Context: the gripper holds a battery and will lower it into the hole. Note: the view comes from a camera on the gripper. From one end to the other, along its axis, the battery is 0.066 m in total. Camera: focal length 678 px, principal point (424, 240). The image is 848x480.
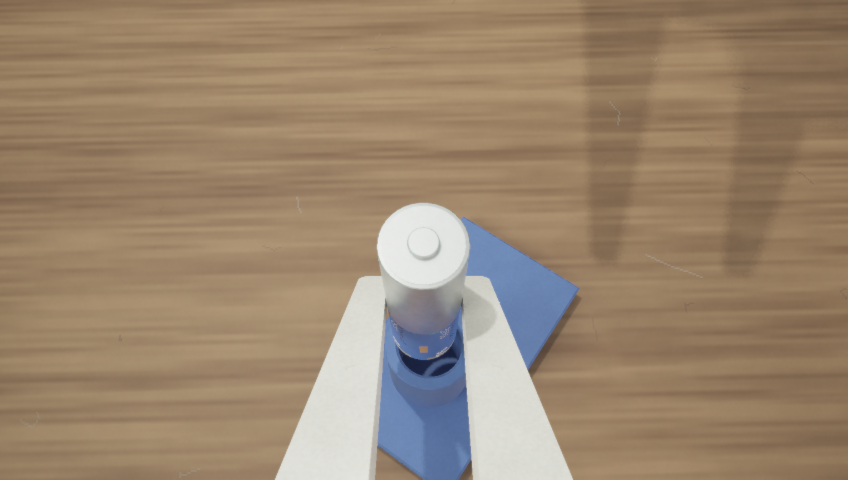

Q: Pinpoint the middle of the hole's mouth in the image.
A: (430, 344)
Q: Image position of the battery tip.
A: (424, 328)
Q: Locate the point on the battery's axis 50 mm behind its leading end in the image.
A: (423, 269)
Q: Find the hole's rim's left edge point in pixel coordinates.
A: (398, 344)
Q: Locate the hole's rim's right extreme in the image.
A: (462, 344)
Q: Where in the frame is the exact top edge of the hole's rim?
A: (430, 313)
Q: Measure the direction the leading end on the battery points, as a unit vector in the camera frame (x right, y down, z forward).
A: [0.00, 0.37, 0.93]
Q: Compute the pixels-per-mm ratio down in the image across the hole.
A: 3.3
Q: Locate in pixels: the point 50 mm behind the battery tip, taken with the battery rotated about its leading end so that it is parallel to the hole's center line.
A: (423, 265)
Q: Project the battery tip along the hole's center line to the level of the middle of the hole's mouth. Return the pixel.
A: (424, 337)
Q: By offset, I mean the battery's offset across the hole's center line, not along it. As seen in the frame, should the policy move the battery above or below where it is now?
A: Below
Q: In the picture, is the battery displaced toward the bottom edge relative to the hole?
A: No
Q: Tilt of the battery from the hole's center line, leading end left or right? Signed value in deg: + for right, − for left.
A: 0.0
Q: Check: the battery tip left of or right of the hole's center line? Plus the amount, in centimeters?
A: left, 0.2 cm
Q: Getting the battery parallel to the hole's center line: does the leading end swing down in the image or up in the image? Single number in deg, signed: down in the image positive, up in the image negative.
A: 1.2
